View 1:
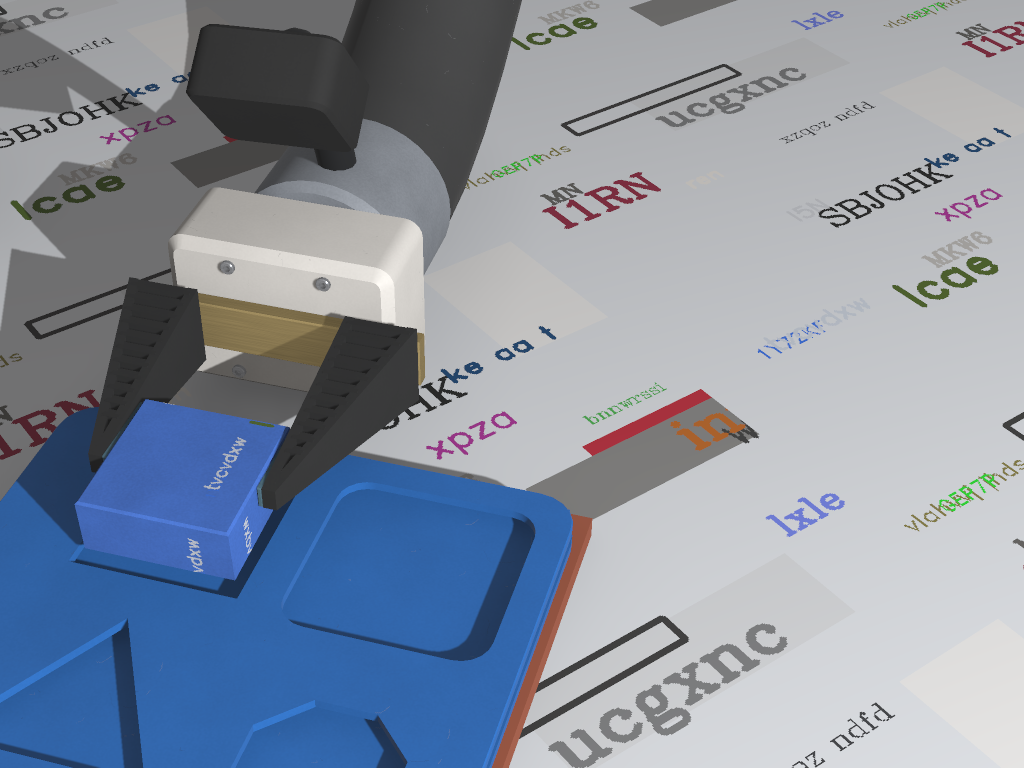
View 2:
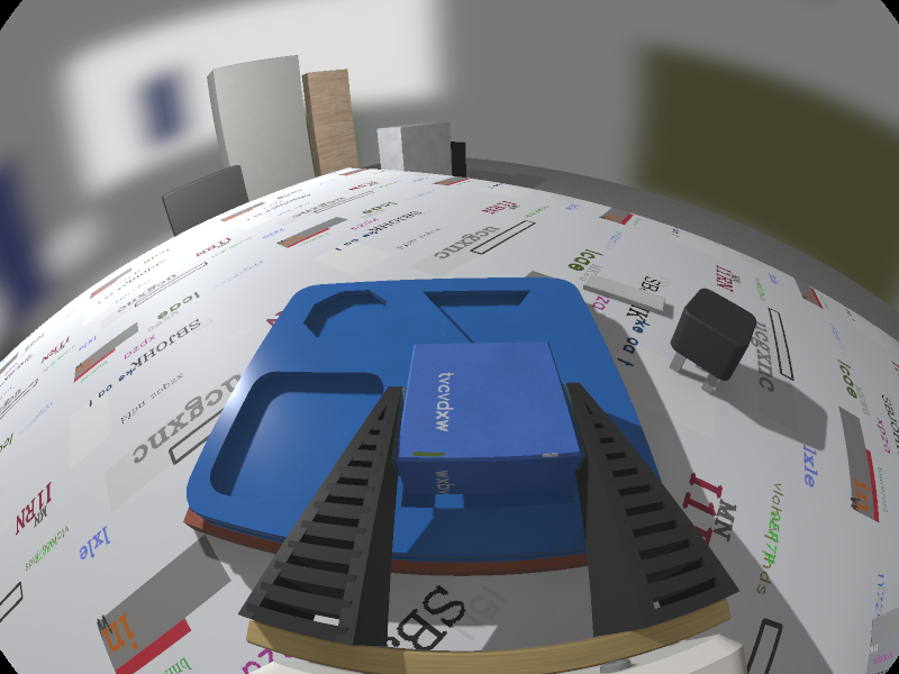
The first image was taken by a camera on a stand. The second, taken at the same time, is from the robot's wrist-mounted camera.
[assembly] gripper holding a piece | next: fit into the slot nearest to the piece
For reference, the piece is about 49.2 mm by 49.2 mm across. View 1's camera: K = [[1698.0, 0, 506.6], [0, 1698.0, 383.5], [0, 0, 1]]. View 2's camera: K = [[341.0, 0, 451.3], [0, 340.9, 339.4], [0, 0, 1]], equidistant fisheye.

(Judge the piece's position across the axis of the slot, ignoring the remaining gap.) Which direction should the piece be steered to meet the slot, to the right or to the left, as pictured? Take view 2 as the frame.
It should be steered to the right.
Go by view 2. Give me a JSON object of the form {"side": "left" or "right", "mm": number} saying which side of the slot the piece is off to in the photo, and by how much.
{"side": "left", "mm": 1}
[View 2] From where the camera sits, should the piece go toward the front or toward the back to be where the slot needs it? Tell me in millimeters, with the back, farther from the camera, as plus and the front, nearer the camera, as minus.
+1 mm
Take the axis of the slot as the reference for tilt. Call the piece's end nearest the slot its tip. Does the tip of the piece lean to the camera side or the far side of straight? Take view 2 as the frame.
It leans to the camera side, by 2.1°.
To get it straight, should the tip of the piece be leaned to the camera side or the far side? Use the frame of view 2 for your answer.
Lean it 2.1° to the far side.
